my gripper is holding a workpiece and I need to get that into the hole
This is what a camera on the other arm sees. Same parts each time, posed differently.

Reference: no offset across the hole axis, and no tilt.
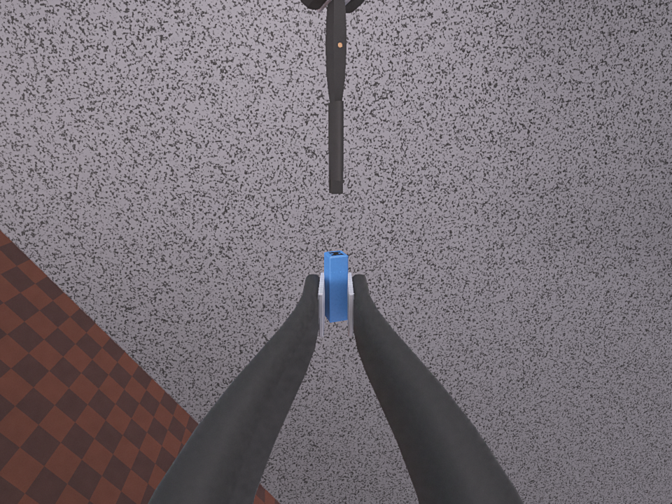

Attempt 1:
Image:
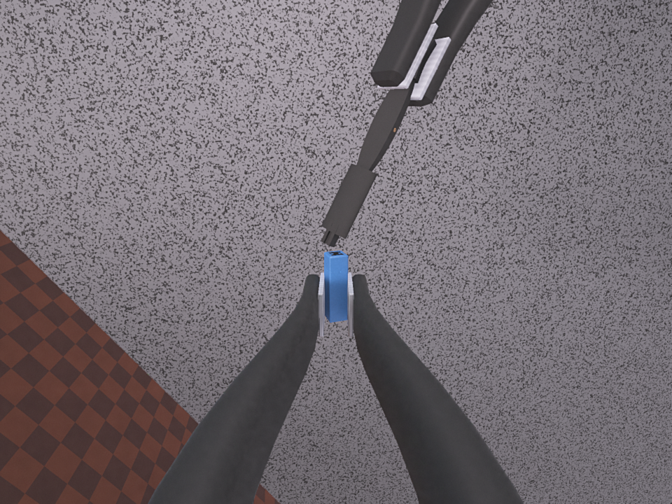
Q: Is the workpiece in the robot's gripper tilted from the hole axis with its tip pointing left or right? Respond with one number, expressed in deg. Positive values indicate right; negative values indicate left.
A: -26.0

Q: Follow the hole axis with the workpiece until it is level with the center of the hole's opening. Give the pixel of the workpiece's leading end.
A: [327, 254]

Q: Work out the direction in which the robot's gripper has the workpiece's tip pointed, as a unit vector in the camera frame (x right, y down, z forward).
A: [-0.44, 0.89, 0.11]

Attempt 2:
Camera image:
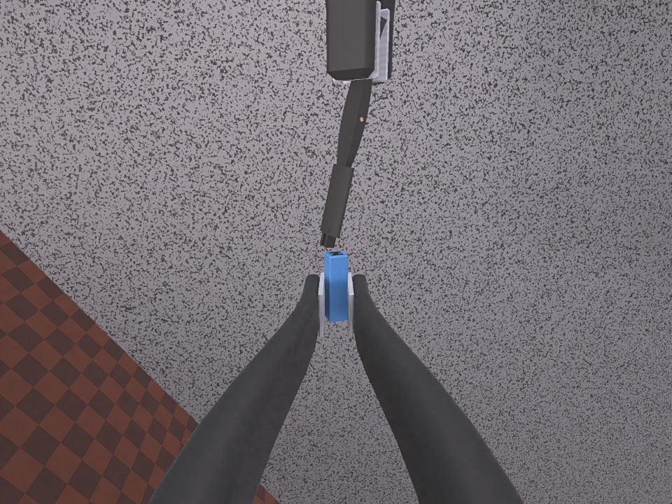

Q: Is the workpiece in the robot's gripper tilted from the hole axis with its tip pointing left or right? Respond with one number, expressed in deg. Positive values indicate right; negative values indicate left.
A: -12.1

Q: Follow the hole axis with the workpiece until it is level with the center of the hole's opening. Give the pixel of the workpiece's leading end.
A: [326, 252]

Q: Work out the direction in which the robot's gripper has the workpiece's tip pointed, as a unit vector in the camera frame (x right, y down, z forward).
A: [-0.21, 0.95, 0.23]

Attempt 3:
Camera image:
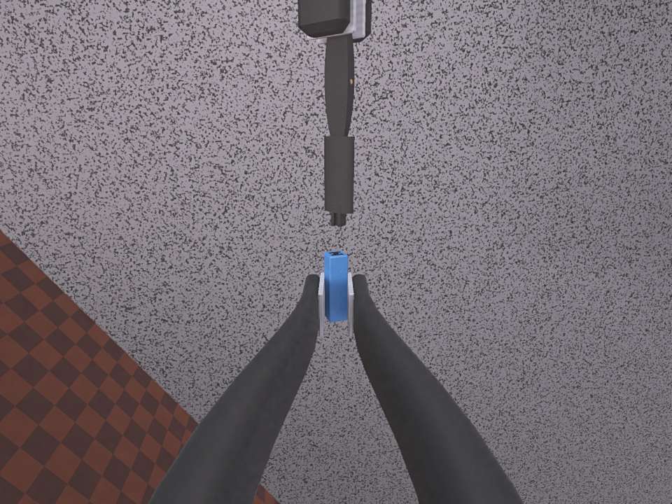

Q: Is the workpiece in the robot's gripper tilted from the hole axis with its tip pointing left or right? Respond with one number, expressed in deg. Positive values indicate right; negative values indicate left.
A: -0.3

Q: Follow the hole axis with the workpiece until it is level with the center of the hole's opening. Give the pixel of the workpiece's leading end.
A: [338, 256]

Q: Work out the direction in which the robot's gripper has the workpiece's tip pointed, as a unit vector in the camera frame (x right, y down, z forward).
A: [0.00, 0.95, 0.31]

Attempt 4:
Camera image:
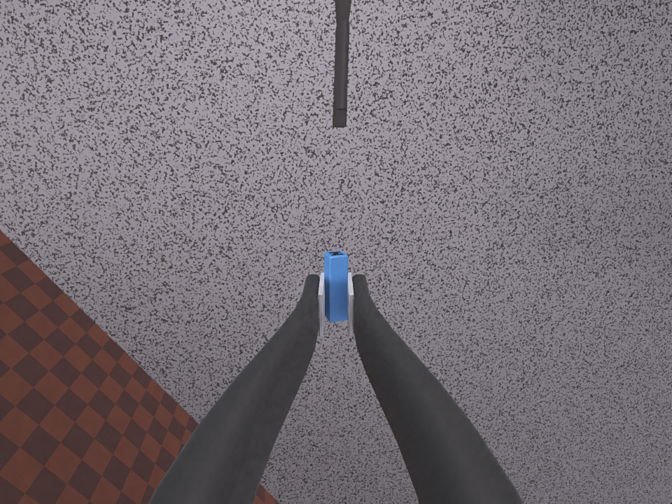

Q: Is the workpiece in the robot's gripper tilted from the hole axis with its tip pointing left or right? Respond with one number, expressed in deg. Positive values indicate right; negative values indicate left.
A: -1.8

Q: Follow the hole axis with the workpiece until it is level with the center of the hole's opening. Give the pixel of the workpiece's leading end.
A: [339, 255]

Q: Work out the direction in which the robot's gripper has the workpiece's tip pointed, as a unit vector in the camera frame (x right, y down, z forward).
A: [-0.03, 0.98, 0.19]

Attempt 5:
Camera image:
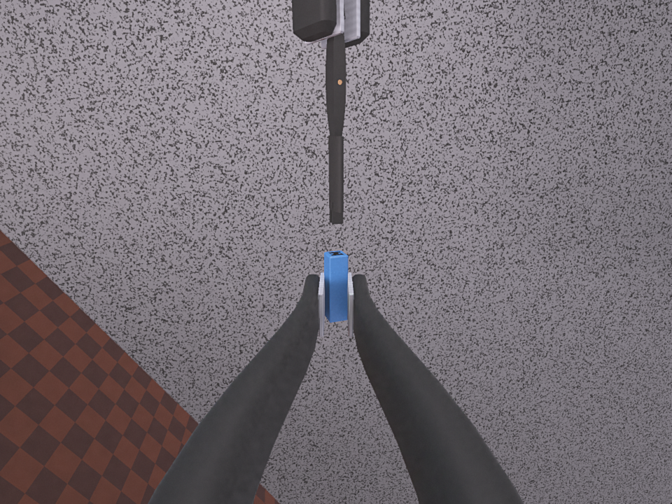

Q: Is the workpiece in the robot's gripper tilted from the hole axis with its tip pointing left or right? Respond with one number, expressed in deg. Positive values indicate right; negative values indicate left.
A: 0.2

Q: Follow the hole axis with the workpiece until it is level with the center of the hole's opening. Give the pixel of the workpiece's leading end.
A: [336, 253]

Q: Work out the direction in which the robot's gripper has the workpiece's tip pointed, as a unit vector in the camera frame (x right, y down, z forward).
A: [0.00, 0.95, 0.31]

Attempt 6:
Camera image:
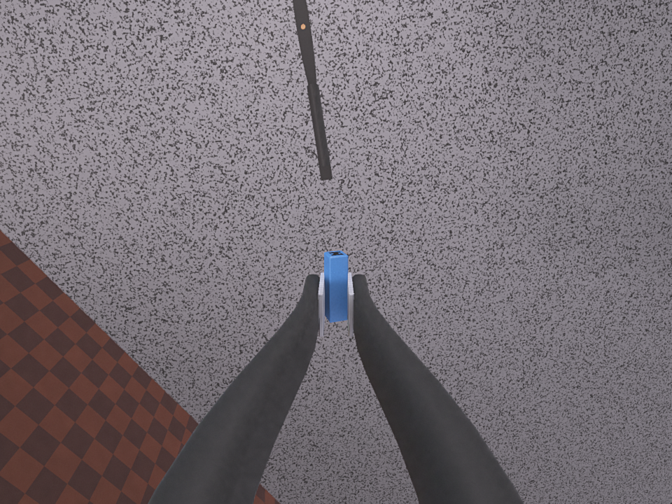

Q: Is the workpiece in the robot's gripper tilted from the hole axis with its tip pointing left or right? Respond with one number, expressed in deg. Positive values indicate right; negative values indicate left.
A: 8.4

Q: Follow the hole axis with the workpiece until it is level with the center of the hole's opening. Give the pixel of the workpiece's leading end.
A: [327, 254]

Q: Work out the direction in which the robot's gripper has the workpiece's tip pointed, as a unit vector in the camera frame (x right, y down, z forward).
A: [0.15, 0.95, 0.28]

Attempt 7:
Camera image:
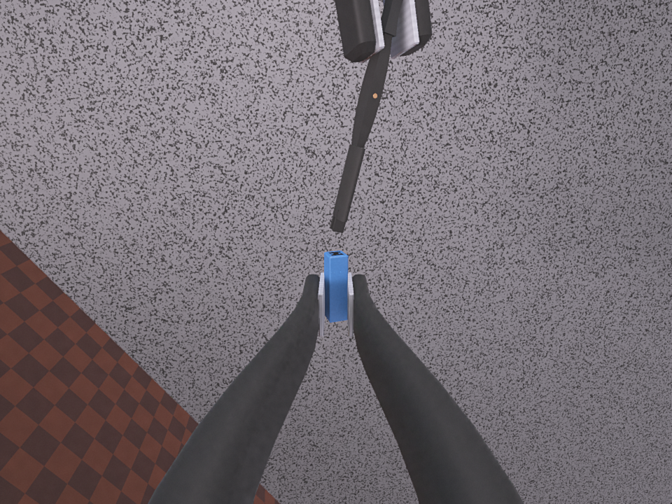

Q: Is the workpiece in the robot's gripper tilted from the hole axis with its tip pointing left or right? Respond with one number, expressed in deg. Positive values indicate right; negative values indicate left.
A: -13.6

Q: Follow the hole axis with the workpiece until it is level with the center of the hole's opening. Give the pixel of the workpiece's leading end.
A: [336, 254]

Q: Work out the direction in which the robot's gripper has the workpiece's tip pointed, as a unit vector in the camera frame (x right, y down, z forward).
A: [-0.23, 0.92, 0.30]
